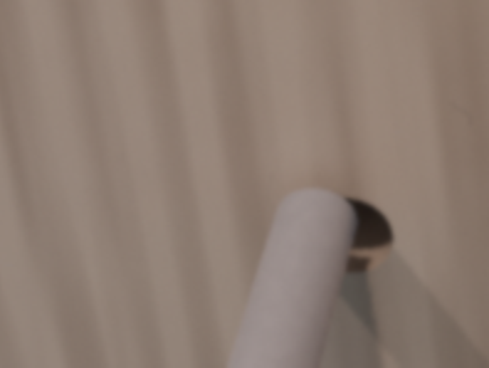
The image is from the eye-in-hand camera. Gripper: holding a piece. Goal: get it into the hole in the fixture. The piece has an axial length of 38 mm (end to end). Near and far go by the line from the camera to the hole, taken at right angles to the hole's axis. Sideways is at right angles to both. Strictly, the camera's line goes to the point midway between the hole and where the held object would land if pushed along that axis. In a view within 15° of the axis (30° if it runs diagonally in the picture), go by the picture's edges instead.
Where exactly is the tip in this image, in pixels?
(316, 219)
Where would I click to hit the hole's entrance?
(349, 235)
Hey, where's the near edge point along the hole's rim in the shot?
(362, 200)
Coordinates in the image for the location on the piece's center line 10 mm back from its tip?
(278, 349)
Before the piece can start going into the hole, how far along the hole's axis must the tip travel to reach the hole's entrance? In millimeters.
0.5 mm
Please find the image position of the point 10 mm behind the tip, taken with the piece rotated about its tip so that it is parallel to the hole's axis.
(274, 329)
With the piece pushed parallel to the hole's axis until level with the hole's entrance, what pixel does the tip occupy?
(318, 214)
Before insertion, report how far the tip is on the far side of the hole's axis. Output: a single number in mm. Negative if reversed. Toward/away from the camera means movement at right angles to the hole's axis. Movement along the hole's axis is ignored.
-0.8
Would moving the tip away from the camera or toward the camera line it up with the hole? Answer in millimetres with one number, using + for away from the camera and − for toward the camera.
0.8
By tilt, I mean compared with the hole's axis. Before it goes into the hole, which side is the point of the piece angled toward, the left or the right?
It's angled toward the left.
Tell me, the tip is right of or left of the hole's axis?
Left
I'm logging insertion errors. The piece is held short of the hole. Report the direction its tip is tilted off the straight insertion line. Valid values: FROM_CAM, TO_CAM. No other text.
TO_CAM
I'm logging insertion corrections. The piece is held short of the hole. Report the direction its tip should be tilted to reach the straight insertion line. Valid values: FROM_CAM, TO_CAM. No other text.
FROM_CAM
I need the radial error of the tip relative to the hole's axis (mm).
2.4
